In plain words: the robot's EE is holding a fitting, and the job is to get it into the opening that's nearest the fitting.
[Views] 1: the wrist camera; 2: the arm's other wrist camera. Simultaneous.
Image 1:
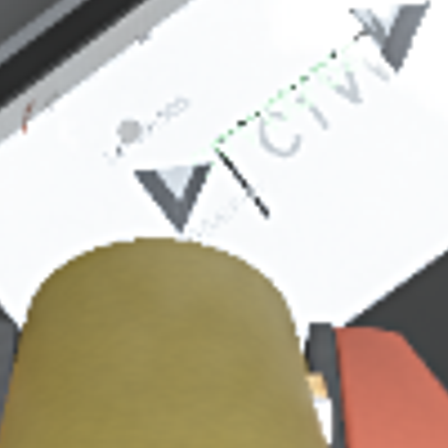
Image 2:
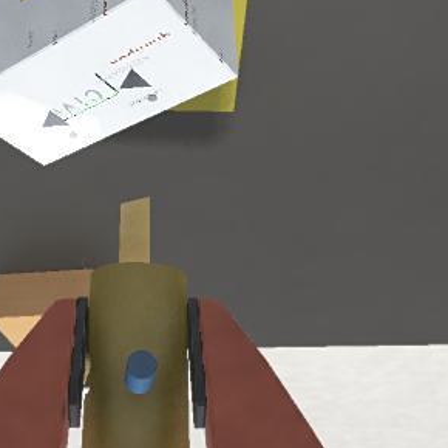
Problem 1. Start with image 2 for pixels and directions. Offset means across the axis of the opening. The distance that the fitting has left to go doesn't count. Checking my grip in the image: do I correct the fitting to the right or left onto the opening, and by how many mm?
Left, 1.3 mm
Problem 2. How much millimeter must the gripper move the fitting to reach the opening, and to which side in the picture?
1.3 mm to the left
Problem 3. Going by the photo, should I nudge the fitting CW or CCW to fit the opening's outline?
Nudge it 40° CCW.
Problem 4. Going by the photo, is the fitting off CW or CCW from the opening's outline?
It's off 40° CW.
